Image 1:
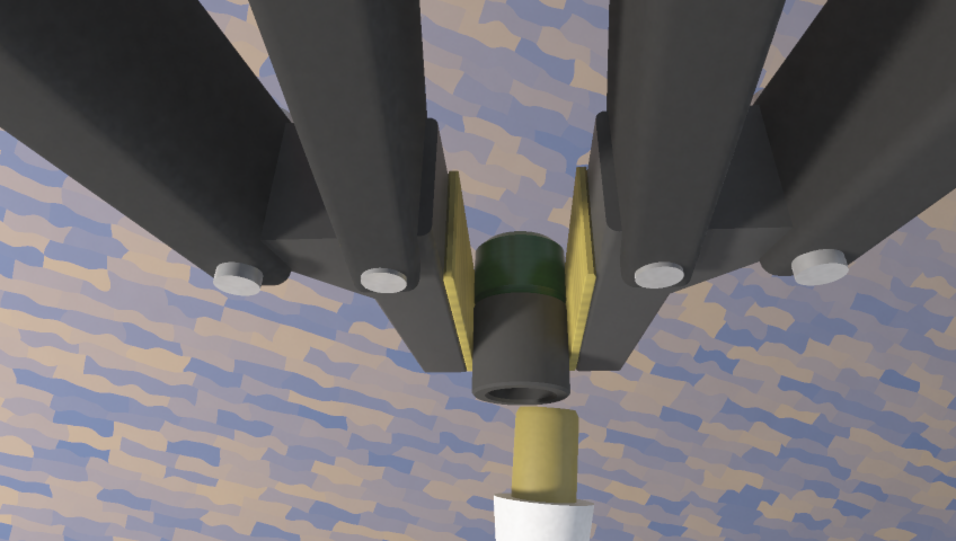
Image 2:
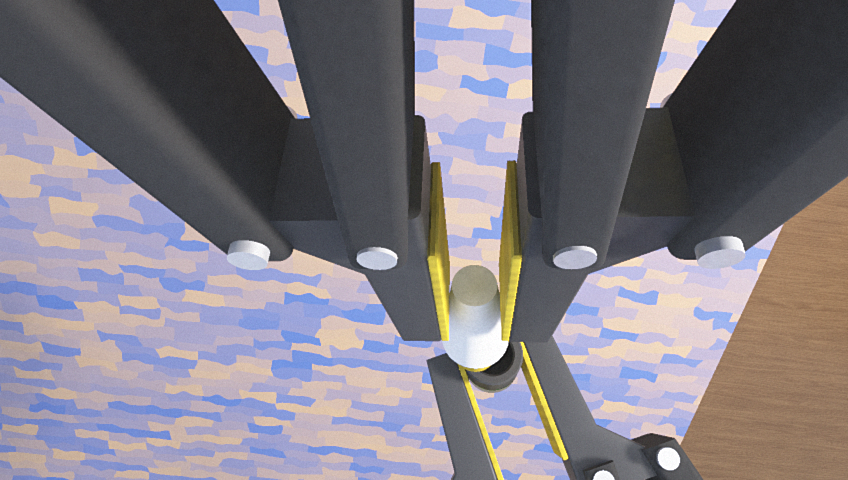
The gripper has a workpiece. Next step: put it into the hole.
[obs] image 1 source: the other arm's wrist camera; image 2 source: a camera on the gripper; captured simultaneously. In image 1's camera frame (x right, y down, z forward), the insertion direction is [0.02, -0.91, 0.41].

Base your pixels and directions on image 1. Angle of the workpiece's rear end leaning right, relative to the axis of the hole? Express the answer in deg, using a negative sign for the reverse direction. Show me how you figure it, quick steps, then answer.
Leading end at (547, 408)
10 mm back along its center line: (544, 481)
If it were straight, that would be at (549, 481)
The difference has a component of 5.1 px left
At about 7.19 px/mm, that's 5.1 / 7.19 = 0.7 mm
Its rear end leans asin(0.7 / 10) = 4° that way, so its leading end points right
Final answer: -4
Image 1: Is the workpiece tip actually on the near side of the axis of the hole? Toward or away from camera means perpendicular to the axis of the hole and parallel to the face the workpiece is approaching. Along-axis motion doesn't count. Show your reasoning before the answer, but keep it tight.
Leading end at (547, 408), hole at (520, 396)
Gap along the axis ≈ 1.6 mm
Pushed straight in, it lands at (547, 397)
Its miss has a component of 1.7 px to the far side
Scale that way ≈ 1.48 px/mm
Offset = 1.7 / 1.48 = 1.1 mm
Final answer: No
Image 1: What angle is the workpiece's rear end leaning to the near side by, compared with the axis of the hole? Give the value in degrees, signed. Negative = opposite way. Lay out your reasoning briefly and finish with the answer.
If it were straight, the workpiece would be seen about 79° from end-on
It's seen about 87° from end-on
Its rear end leans 87 - 79 = 8° to the far side, so its leading end points to the near side
Final answer: -8
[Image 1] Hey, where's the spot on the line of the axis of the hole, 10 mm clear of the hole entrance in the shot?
(521, 467)
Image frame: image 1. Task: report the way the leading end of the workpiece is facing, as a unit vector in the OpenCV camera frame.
[0.08, -0.96, 0.27]
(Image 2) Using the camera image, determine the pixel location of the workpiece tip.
(474, 353)
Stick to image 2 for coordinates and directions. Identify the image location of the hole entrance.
(492, 353)
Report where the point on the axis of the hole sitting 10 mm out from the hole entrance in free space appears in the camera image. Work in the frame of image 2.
(492, 346)
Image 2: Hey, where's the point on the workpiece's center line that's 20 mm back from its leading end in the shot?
(474, 322)
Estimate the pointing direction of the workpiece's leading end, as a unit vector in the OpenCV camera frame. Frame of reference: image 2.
[0.09, 0.49, 0.87]
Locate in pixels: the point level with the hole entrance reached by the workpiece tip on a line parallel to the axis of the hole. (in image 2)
(475, 354)
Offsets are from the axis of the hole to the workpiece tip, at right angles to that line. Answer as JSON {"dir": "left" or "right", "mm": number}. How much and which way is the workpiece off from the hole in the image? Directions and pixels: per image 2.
{"dir": "left", "mm": 4.0}
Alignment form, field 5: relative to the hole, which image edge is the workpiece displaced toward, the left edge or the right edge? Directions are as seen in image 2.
Left edge
